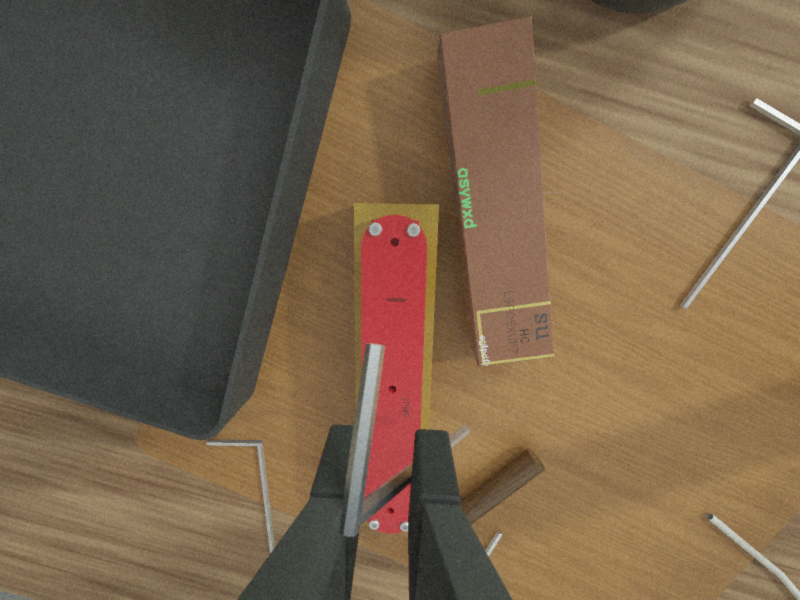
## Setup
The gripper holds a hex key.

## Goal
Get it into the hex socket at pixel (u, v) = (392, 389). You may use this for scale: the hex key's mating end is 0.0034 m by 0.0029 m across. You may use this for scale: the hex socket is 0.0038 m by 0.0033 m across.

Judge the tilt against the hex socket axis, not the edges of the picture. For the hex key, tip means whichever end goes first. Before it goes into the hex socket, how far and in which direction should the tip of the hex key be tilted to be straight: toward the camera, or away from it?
23.0° toward the camera
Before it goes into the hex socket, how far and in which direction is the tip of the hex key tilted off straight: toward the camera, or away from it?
23.0° away from the camera
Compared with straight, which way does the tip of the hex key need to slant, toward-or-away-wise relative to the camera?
Toward the camera
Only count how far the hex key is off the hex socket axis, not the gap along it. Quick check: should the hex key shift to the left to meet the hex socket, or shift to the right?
It should shift to the left.
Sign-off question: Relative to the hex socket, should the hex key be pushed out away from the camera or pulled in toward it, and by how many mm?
In toward the camera, 5.5 mm
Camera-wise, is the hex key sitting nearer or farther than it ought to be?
farther
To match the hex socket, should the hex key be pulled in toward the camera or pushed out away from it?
Pulled in
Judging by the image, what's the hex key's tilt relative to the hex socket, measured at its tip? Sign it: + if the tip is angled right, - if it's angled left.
19.3°
